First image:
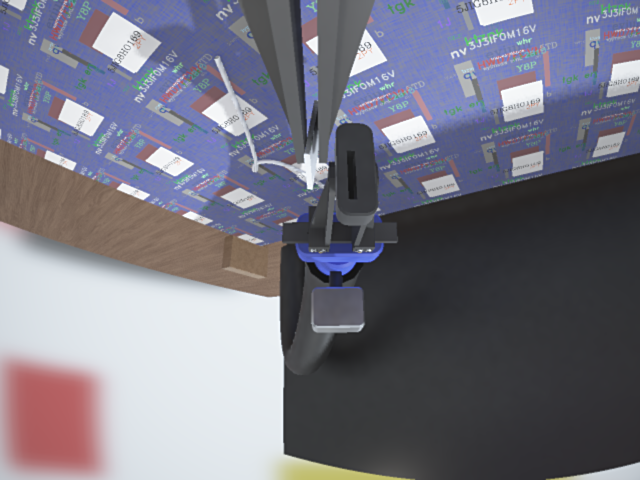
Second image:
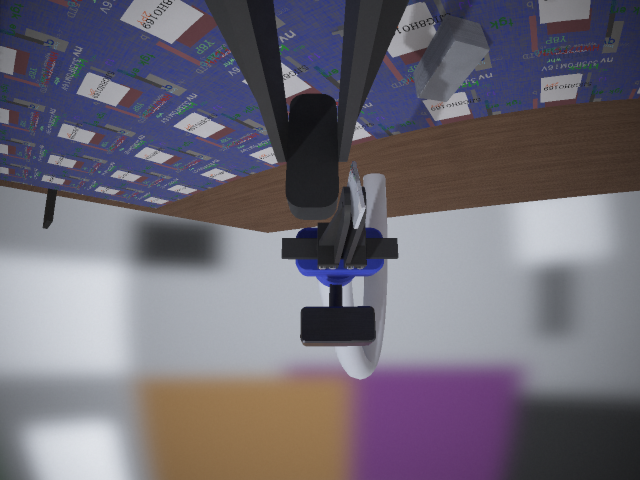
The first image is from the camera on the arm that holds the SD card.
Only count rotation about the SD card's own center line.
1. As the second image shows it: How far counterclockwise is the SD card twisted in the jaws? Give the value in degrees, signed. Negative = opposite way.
8

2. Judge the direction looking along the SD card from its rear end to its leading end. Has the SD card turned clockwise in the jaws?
yes

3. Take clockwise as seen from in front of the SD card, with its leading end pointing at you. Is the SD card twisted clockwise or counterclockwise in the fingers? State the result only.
counterclockwise
